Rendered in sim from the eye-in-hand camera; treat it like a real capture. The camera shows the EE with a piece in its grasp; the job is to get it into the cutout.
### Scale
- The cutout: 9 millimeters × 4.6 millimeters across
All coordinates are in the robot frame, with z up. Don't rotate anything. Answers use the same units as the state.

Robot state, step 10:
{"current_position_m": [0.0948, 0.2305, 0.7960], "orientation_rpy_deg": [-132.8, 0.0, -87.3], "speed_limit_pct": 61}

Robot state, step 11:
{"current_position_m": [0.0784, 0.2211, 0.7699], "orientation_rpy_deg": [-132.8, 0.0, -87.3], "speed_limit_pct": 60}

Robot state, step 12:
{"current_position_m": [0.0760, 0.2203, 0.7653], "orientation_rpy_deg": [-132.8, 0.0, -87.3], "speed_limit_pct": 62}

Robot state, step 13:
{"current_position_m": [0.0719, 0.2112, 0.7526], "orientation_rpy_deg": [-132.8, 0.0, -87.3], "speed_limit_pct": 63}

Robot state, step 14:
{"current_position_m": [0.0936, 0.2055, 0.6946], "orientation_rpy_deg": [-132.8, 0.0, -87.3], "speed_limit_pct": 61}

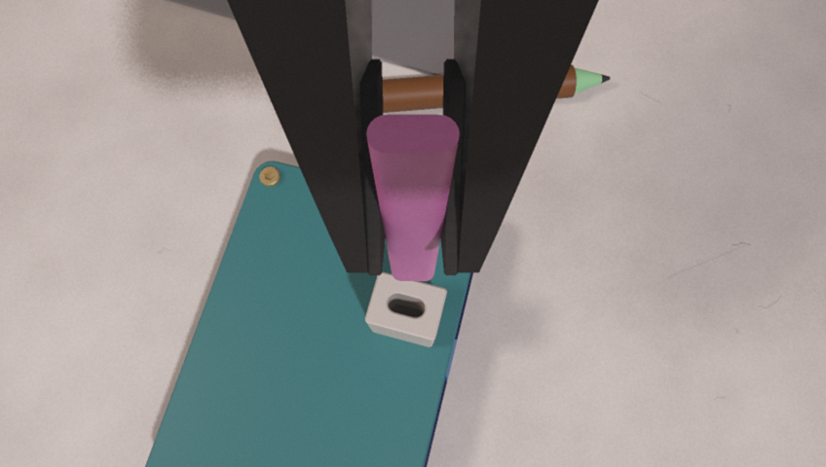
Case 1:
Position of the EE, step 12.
[0.0760, 0.2203, 0.7653]

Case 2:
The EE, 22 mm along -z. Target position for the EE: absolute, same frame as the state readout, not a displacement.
[0.0936, 0.2055, 0.6726]

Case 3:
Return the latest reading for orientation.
[-132.8, 0.0, -87.3]
